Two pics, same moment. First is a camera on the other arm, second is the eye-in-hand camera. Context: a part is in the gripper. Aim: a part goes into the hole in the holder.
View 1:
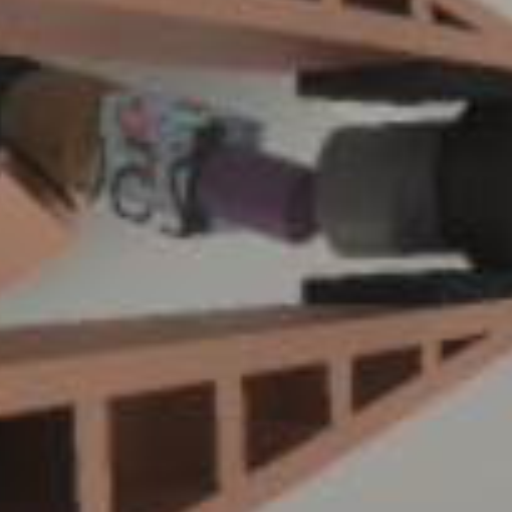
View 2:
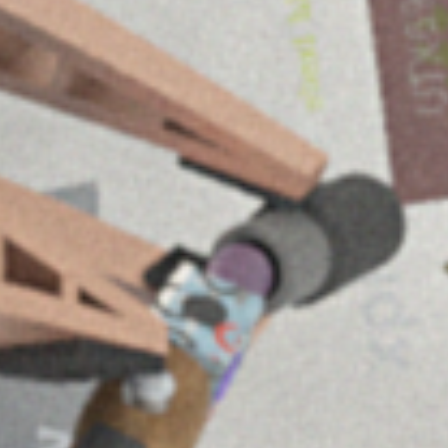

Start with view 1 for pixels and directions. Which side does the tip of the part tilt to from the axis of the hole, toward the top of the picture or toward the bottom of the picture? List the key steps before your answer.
Tip at x=307, y=207
30 mm back along its center line: x=94, y=135
If it were straight, that would be at x=56, y=219
The difference has a component of 82.5 px toward the top of the picture
At about 9.53 px/mm, that's 82.5 / 9.53 = 8.7 mm
Its back end leans asin(8.7 / 30) = 17° that way, so its tip points toward the bottom of the picture
Final answer: down
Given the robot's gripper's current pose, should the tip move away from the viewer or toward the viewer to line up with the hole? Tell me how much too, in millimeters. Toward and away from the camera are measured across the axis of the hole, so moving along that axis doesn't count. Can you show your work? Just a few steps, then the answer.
View 1: tip at x=307, y=207, hole at x=342, y=192
View 2: tip at x=243, y=270, hole at x=250, y=271
Let g be the gap along the axis, d the offset away from view 1's camera, and s the offset downward in view 1
s ≈ 1.2 mm
In view 1 it looks 3.4 mm out along the axis: 0.89 g - 0.45 d = 3.4
In view 2 it looks -0.5 mm across the axis (down is positive): 0.75 d - 0.66 s = -0.5
Solving: g = 4.0 mm, d = 0.4 mm
Final answer: toward, 0.4 mm
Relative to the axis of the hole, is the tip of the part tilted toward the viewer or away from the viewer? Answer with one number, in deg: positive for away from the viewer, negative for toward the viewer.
-10
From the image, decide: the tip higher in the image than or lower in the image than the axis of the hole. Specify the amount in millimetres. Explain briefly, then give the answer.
Tip at x=307, y=207, hole at x=342, y=192
Gap along the axis ≈ 4.0 mm
Pushed straight in, it lands at x=345, y=205
Its miss has a component of 13.3 px toward the bottom of the picture
Scale that way ≈ 10.7 px/mm
Offset = 13.3 / 10.7 = 1.2 mm
Final answer: lower, 1.2 mm
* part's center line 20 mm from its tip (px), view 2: x=184, y=359
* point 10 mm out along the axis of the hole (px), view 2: x=216, y=286
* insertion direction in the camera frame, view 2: [0.50, -0.36, 0.79]
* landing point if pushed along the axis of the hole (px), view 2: x=256, y=264
